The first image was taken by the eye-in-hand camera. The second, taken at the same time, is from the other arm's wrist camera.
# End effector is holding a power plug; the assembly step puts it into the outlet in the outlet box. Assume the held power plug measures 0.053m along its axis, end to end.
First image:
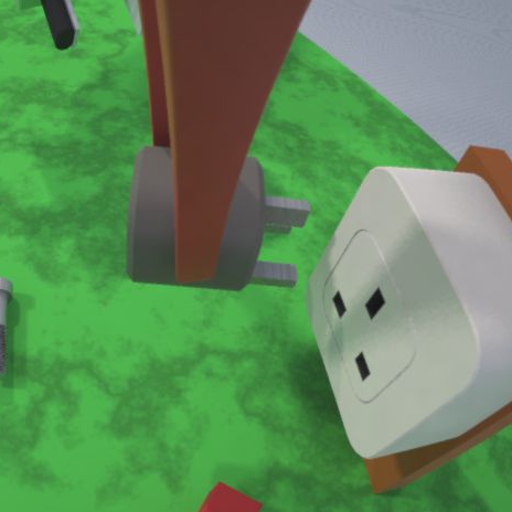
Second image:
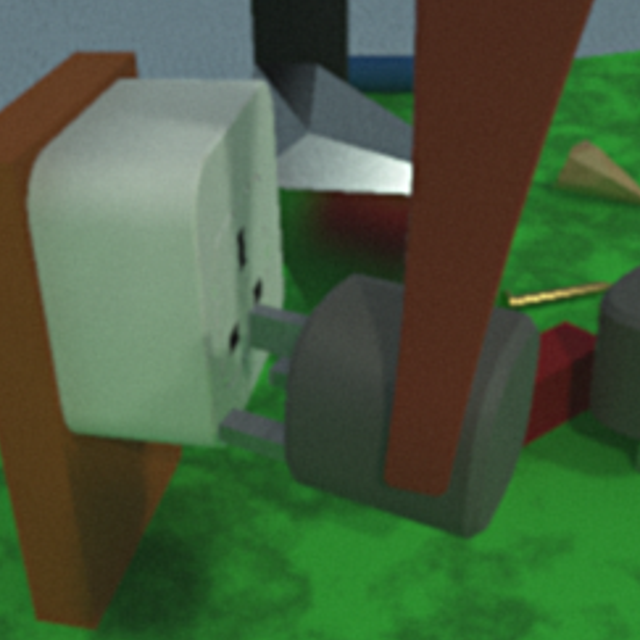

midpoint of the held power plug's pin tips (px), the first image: (300, 230)
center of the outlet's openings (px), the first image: (363, 318)
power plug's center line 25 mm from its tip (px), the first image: (222, 222)
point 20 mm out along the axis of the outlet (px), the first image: (303, 323)
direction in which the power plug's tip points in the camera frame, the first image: [0.99, 0.08, 0.06]
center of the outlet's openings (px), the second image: (243, 278)
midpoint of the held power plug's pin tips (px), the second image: (250, 356)
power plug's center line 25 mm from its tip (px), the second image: (367, 389)
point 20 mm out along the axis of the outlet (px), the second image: (330, 284)
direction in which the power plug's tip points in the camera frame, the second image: [-0.88, -0.23, 0.42]
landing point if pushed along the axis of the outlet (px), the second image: (202, 352)
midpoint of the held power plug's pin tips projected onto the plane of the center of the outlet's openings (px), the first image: (328, 230)
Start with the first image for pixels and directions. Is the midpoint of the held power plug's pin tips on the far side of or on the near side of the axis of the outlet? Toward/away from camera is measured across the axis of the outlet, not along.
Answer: far side
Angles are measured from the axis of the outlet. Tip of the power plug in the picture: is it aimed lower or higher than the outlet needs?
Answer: lower
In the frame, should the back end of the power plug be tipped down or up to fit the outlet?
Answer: down
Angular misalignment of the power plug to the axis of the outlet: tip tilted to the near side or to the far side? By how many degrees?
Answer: 11° to the near side
